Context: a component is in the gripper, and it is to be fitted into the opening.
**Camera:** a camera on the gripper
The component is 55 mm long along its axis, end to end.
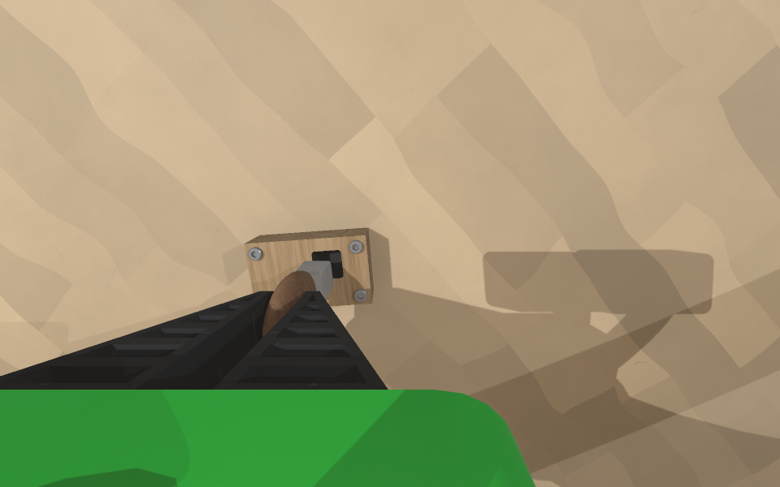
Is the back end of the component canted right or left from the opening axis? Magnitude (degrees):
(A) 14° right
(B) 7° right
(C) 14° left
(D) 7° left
D
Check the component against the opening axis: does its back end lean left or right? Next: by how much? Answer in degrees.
Left, 7°
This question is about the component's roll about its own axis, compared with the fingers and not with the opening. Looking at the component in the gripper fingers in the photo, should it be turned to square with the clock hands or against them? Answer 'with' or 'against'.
with
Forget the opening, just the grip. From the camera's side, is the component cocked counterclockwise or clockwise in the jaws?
counterclockwise
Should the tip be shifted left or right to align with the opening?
Right
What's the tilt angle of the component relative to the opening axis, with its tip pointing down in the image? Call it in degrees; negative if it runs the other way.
-7
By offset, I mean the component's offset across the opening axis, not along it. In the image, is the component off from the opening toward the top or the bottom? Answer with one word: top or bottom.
bottom
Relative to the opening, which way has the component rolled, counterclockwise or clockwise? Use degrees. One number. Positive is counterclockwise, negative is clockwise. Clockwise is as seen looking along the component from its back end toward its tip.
-1
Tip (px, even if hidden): x=319, y=273
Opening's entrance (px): x=327, y=265
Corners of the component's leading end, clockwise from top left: x=304, y=261, x=330, y=260, x=333, y=285, x=308, y=285
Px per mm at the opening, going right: 1.9
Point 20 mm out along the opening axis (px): x=319, y=277
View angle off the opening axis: 20°
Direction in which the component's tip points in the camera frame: [0.12, -0.35, 0.93]
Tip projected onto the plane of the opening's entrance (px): x=320, y=271
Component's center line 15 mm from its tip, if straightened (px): x=312, y=283
